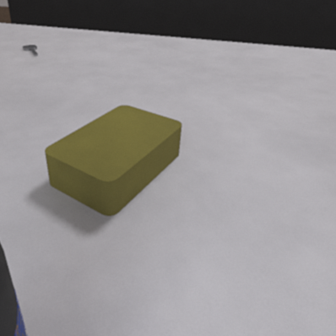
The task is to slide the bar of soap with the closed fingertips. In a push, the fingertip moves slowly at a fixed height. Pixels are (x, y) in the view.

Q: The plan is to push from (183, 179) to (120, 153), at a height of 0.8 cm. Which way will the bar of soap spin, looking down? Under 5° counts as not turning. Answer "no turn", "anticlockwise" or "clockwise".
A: anticlockwise
